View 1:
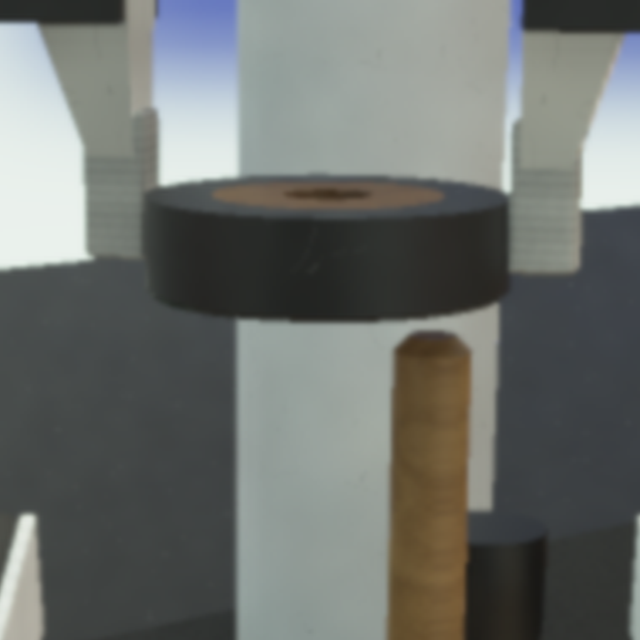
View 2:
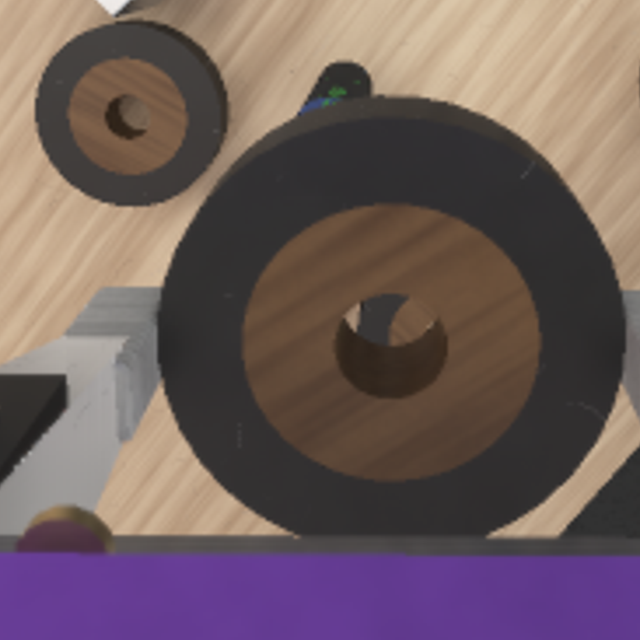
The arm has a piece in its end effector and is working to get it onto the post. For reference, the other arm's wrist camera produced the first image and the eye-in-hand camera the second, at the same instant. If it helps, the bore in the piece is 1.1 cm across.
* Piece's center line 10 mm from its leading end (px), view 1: (328,212)
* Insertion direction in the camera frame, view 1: [-0.01, 0.96, 0.27]
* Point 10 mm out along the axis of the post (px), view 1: (435,254)
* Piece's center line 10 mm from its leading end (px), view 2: (391,337)
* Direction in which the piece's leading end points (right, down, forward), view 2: [0.00, -0.22, 0.98]

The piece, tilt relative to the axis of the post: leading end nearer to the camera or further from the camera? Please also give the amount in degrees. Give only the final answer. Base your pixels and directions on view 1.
1 degree nearer

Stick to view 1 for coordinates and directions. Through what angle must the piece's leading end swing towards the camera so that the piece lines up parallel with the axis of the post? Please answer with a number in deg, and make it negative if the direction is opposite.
-1

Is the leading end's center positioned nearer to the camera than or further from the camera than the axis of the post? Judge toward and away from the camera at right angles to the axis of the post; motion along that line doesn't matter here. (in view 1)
Further
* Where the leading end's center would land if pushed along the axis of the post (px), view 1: (327,327)
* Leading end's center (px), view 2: (391,298)
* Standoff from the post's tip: 4.5 mm
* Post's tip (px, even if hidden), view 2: (272,276)
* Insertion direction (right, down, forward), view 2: [0.02, -0.20, 0.98]
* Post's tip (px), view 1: (432,334)
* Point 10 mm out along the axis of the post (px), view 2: (259,309)
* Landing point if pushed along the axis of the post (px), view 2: (391,284)
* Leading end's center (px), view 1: (327,292)

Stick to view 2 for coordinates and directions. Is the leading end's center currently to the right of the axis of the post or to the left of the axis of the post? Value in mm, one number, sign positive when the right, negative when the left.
13.5

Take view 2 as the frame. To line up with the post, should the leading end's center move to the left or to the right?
Left
